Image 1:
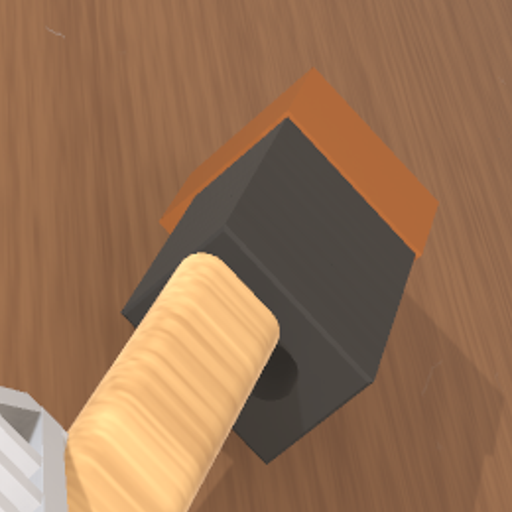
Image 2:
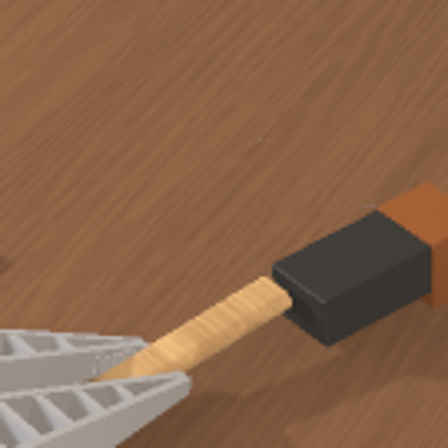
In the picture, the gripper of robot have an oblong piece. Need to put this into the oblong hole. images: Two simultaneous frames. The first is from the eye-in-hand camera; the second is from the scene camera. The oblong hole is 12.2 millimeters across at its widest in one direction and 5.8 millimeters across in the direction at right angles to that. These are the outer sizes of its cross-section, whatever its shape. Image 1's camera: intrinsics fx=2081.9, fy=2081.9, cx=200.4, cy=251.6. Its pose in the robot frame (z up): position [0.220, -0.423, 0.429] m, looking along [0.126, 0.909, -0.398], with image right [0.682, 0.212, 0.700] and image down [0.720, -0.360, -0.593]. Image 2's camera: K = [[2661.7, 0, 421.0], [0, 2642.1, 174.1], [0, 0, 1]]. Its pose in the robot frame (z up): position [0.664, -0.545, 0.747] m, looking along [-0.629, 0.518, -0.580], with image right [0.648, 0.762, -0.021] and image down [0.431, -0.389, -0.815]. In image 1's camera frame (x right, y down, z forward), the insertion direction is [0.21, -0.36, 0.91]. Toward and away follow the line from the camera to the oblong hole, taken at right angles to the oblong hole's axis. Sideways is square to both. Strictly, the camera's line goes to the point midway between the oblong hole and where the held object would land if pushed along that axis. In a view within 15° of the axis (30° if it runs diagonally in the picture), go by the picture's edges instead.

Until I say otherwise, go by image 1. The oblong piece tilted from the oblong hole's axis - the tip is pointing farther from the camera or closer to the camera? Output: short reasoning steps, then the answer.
Tip at [228, 303]
30 mm back along its center line: [130, 466]
If it were straight, that would be at [153, 447]
The difference has a component of 27.7 px farther from the camera
At about 10.91 px/mm, that's 27.7 / 10.91 = 2.5 mm
Its rear end leans asin(2.5 / 30) = 5° that way, so its tip points closer to the camera
=> closer
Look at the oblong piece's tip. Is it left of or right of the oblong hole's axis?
left
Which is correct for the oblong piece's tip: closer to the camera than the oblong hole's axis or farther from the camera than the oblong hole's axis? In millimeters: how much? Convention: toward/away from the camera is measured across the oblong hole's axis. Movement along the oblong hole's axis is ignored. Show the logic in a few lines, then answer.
Image 1: tip at [228, 303], oblong hole at [245, 348]
Image 2: tip at [277, 291], oblong hole at [298, 306]
Let g be the gap along the axis, d the offset away from image 1's camera, and s the offset to the right in image 1
s ≈ -3.3 mm
In image 1 it looks -3.1 mm out along the axis: 0.45 g + 0.9 d + 0.02 s = -3.1
In image 2 it looks 2.8 mm out along the axis: 0.89 g + 0.18 d - 0.43 s = 2.8
Solving: g = 2.5 mm, d = -4.6 mm
=> closer, 4.6 mm
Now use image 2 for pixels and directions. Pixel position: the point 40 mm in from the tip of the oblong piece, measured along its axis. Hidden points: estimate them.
[144, 372]
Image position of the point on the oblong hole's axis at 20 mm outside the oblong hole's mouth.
[232, 340]
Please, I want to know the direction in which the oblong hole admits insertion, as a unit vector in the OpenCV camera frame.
[0.76, -0.39, 0.52]
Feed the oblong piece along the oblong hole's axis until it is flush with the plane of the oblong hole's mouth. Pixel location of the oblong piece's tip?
[285, 287]
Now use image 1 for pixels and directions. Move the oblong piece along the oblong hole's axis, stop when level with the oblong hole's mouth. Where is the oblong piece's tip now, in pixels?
[234, 292]
